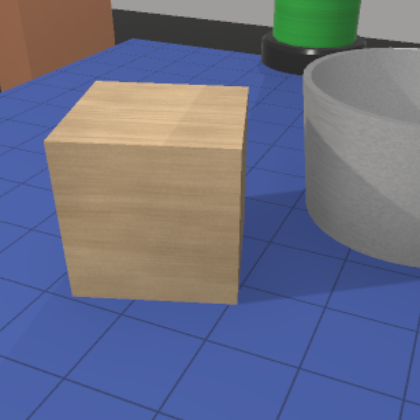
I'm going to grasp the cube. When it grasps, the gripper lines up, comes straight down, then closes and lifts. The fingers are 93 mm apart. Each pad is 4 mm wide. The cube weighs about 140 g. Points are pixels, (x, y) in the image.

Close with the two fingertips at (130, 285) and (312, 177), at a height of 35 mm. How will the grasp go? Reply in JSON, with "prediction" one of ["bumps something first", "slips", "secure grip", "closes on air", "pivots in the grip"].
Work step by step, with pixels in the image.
Way in: clear.
The fingers overlap it by 27 mm from their tips.
They meet a corner or a slope.
That's too steep for friction to hold.
Answer: {"prediction": "slips"}
